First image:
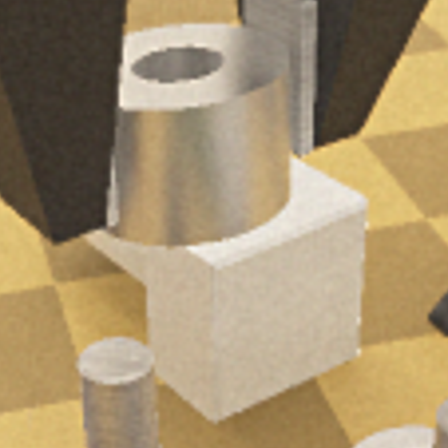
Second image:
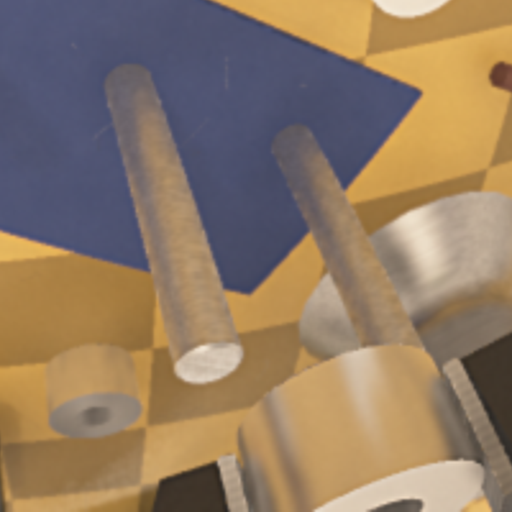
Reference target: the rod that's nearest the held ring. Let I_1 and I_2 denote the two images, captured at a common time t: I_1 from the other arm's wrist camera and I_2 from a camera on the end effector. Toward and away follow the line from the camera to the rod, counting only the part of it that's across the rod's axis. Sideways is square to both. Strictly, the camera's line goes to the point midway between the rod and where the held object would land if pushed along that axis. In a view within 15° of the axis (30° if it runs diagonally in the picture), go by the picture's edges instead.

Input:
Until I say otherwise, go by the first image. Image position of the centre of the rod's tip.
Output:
(115,357)
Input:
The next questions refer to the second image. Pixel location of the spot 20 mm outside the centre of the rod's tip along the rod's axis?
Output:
(246,507)
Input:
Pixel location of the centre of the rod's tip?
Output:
(210,366)
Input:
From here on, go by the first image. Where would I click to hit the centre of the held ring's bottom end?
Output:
(186,197)
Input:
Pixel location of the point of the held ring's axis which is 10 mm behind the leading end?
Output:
(180,109)
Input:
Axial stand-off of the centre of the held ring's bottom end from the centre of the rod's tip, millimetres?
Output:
13.9 mm
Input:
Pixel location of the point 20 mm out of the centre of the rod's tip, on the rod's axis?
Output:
(101,193)
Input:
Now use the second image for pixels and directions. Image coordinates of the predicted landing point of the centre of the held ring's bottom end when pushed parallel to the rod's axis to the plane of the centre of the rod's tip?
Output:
(301,313)
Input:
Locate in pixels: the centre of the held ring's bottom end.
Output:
(337,408)
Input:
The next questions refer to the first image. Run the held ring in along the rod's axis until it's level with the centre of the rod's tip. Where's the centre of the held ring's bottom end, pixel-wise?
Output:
(191,305)
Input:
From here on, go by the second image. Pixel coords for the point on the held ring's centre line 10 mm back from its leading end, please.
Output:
(364,484)
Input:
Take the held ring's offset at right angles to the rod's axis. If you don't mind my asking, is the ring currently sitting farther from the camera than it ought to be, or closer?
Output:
closer
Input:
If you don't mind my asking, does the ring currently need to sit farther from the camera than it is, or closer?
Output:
farther
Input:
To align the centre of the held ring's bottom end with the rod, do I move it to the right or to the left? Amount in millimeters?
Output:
12.1 mm left
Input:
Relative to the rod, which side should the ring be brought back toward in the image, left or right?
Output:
Left
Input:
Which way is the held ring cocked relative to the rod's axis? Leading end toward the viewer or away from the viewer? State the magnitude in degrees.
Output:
3° away
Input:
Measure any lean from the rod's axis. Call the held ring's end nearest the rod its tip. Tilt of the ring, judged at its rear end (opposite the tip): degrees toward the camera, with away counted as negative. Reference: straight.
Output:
3°
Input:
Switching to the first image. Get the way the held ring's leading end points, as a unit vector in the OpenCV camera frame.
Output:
[0.12, 0.78, 0.61]
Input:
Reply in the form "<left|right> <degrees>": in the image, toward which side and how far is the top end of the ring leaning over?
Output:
left 2
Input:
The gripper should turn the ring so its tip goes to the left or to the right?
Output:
So the tip goes to the left.
